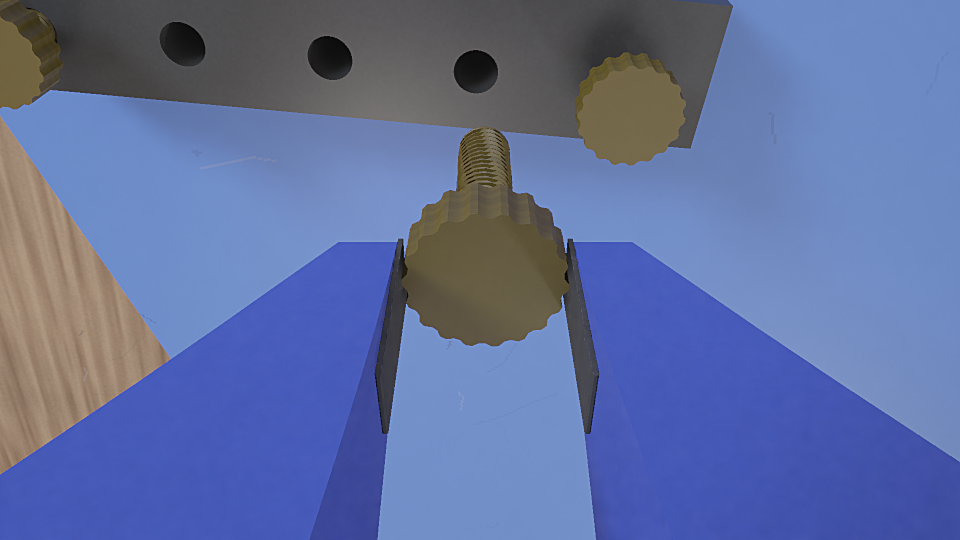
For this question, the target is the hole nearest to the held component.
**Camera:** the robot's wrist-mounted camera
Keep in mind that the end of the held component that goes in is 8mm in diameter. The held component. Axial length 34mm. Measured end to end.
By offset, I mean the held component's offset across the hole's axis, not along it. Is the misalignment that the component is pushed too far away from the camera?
No
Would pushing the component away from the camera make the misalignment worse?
No
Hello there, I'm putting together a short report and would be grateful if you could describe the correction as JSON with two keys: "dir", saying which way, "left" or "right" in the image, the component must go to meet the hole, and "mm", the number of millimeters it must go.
{"dir": "left", "mm": 2.5}
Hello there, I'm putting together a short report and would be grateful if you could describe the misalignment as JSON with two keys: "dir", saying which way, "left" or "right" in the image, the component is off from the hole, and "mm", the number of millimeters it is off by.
{"dir": "right", "mm": 2.5}
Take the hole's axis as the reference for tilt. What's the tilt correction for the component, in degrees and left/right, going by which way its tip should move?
2° right
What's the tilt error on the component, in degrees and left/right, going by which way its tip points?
2° left
